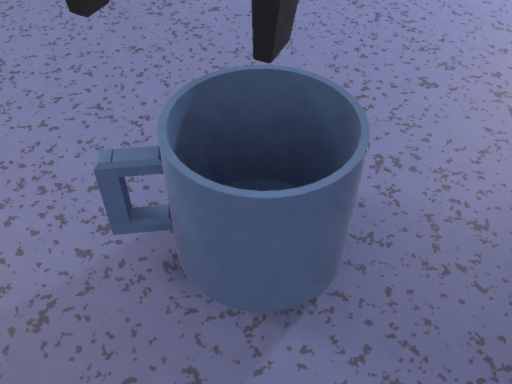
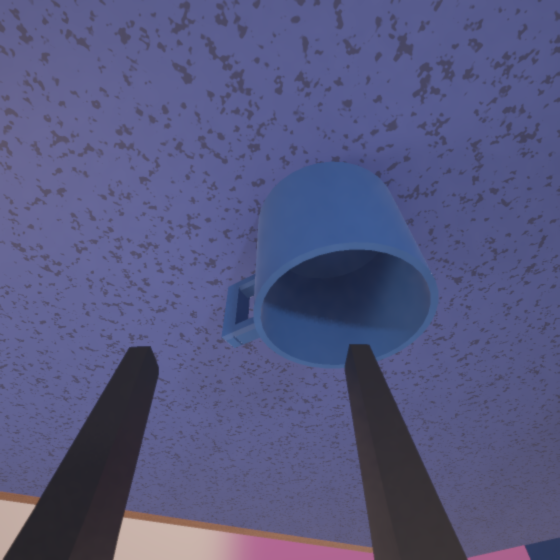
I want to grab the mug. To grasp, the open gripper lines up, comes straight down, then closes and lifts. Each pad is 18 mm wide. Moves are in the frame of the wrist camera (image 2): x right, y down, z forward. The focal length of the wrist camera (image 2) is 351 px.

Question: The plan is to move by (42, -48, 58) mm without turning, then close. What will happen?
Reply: A finger hits the mug on the way in.
